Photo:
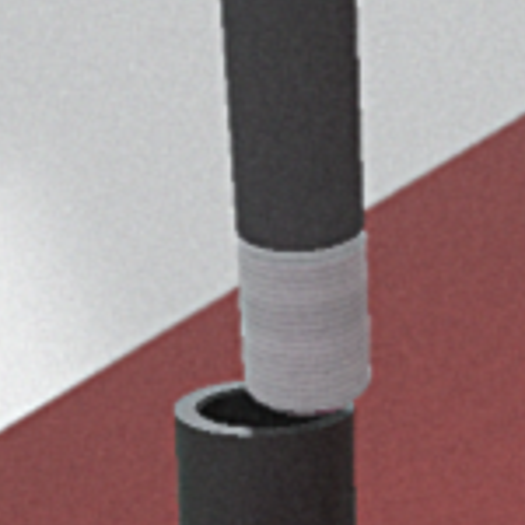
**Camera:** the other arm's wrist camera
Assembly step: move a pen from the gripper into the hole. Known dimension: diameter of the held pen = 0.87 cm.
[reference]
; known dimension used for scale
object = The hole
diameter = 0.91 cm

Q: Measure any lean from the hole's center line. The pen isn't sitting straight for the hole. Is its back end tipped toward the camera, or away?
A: Toward

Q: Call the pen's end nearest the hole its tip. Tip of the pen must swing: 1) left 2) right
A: 1

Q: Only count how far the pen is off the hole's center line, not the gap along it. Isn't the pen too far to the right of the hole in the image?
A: Yes
